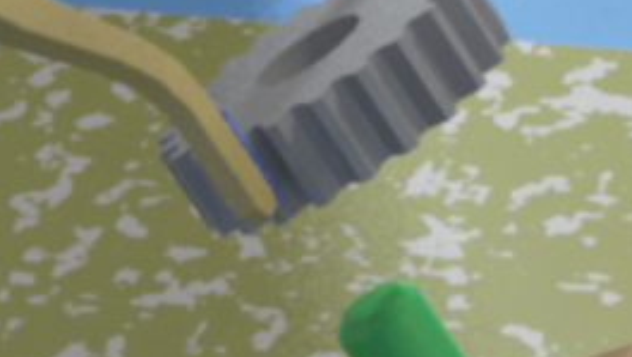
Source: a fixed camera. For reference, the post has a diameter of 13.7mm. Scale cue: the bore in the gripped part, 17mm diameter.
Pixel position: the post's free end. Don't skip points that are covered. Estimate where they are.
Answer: (370, 302)
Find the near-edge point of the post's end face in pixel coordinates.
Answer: (375, 311)
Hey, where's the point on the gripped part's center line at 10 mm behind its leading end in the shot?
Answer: (318, 67)
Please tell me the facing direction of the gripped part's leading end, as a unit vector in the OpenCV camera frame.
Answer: [0.55, 0.81, 0.19]
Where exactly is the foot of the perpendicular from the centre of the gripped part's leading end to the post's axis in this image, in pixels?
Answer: (274, 162)
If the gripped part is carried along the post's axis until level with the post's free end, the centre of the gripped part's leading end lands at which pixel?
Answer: (454, 270)
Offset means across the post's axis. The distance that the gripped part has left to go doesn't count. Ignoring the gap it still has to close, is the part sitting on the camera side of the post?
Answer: Yes
